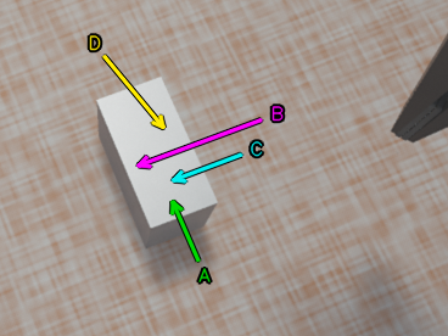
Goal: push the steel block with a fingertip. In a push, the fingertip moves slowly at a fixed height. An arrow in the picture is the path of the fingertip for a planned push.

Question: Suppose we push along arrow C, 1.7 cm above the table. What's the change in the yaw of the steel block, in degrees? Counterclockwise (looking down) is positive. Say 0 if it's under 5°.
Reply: -25

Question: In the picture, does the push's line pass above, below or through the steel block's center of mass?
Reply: Below it

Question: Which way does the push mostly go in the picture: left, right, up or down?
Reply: left

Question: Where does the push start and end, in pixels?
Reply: From (240, 154) to (174, 179)
